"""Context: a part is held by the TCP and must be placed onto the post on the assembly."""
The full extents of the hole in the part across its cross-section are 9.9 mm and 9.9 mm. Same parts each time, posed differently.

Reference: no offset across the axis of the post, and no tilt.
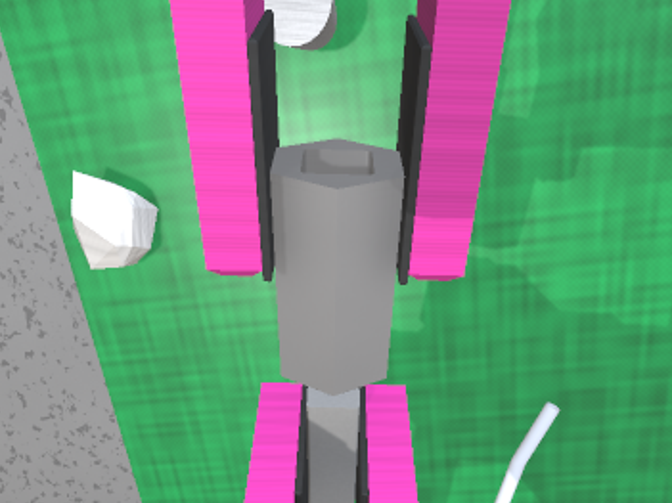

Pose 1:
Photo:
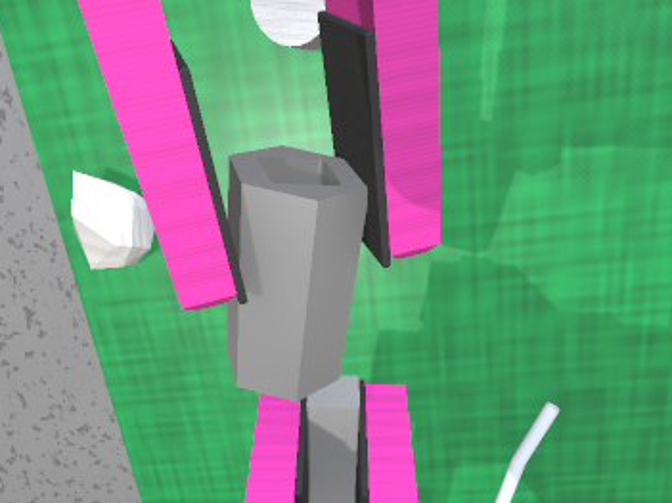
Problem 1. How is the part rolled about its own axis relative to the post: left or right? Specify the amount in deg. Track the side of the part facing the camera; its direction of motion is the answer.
right, 17°
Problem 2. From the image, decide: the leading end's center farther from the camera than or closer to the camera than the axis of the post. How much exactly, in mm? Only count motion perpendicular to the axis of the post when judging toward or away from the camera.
0.0 mm
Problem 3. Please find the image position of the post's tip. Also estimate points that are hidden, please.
(333, 391)
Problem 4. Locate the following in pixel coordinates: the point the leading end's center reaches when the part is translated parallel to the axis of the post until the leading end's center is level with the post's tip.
(283, 391)

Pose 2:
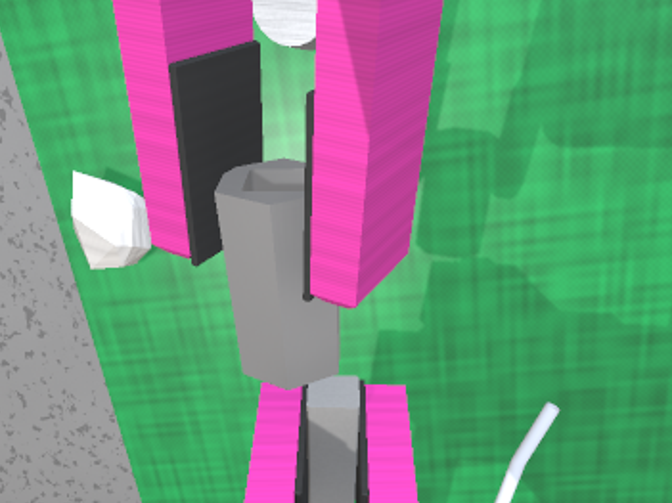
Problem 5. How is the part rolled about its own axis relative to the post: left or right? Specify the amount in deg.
left, 2°
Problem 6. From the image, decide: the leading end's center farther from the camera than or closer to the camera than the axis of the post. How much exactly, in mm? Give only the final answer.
farther, 9.0 mm
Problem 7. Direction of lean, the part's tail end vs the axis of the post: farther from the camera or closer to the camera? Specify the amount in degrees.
farther, 1°
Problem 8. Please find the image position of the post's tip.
(333, 391)
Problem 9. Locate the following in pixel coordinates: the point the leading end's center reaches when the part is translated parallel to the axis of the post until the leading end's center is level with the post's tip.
(293, 362)

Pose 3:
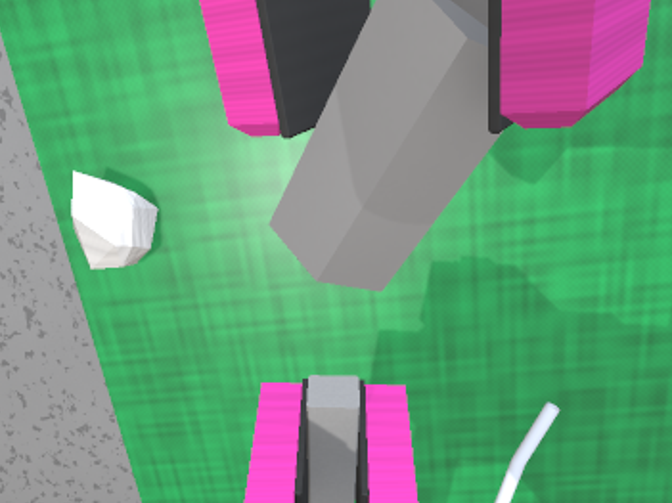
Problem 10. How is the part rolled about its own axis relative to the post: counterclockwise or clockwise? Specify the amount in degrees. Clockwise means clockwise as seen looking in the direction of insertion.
clockwise, 12°
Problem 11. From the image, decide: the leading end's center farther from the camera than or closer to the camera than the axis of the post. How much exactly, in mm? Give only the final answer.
closer, 5.0 mm
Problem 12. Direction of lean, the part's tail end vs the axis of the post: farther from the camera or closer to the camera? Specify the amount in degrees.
closer, 16°
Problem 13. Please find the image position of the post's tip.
(333, 391)
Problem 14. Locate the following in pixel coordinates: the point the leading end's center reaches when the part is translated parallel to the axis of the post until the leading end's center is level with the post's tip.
(332, 408)
